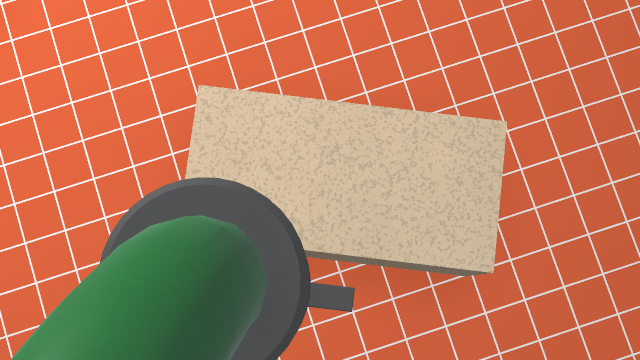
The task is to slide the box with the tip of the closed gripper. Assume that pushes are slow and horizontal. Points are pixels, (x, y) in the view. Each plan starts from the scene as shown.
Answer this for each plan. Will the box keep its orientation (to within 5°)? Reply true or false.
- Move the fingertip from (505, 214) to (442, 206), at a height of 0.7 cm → true
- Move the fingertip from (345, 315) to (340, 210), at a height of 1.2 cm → true
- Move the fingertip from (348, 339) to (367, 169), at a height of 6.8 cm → false
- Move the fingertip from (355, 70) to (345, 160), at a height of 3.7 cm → true
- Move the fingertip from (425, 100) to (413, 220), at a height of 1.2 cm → false
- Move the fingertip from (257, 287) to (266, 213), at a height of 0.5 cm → false
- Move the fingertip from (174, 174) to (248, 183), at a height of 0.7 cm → true
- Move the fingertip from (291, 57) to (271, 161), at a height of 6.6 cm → false
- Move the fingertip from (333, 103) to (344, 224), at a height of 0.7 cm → true
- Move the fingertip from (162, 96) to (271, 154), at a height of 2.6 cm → true
